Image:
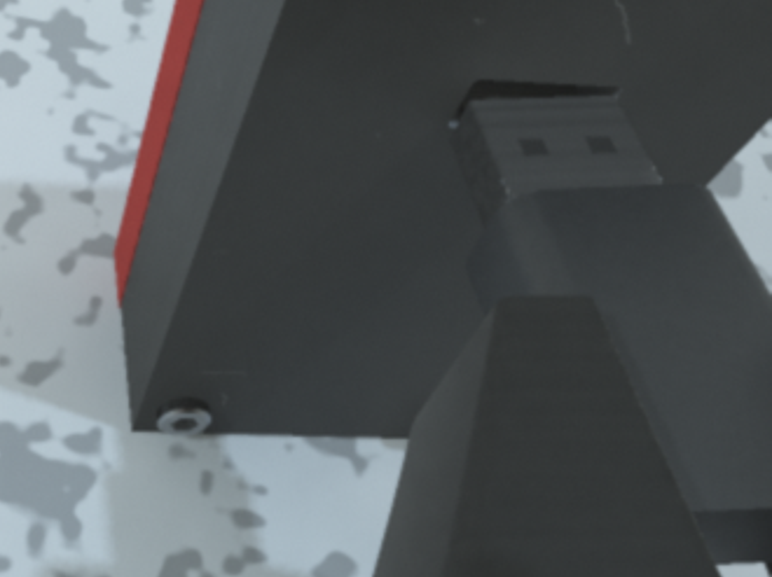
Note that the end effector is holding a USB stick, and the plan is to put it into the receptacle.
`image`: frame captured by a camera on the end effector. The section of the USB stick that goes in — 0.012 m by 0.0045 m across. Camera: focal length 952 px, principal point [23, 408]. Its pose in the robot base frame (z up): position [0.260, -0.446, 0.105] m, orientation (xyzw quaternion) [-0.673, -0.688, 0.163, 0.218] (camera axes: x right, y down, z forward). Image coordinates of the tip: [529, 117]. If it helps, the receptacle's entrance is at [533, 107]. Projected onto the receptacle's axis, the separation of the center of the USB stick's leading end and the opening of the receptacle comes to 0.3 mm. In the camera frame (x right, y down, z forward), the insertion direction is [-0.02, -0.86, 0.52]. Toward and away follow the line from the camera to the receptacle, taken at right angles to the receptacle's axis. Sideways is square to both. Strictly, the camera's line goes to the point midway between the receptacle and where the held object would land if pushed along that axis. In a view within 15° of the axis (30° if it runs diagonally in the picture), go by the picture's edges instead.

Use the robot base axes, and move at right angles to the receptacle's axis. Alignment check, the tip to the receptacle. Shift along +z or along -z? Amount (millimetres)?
1 mm +z
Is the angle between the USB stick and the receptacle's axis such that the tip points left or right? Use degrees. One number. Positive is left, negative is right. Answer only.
2
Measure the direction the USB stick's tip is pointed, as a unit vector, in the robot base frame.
[-1.00, -0.05, -0.01]
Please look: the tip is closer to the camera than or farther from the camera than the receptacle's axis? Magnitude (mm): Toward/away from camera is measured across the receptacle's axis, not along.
1 mm farther
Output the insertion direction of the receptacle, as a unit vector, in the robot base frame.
[-1.00, -0.02, 0.00]
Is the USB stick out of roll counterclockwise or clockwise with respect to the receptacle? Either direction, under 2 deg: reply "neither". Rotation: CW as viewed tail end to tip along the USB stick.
counterclockwise
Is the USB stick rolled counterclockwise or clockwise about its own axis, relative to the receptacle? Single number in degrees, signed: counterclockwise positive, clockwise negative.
5
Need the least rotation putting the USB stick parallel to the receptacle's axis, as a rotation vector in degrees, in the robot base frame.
[0, 0, -2]
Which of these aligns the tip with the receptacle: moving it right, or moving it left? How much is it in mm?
1 mm right
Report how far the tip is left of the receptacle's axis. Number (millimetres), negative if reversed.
1
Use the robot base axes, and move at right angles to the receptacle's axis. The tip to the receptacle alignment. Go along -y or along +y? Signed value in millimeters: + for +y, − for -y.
0
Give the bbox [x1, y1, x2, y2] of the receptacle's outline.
[446, 78, 625, 134]
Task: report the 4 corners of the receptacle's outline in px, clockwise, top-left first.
[475, 78], [625, 87], [588, 134], [446, 127]
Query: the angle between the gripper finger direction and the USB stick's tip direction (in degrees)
3
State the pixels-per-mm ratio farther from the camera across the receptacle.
8.1
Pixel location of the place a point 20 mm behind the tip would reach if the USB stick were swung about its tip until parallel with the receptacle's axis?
[611, 313]
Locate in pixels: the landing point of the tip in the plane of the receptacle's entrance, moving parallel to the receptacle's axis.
[528, 114]
